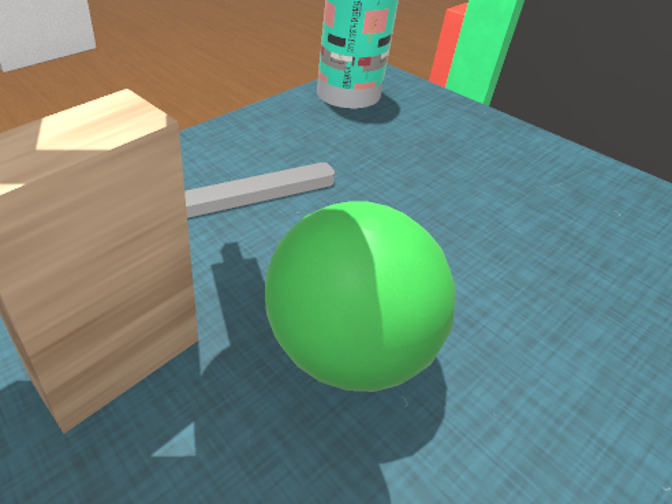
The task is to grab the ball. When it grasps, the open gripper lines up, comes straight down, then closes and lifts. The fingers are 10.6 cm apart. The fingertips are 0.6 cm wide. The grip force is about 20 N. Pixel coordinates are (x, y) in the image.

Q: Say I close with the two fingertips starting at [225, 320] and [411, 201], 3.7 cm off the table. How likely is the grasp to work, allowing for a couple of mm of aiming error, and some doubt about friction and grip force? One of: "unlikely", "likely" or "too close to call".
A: too close to call
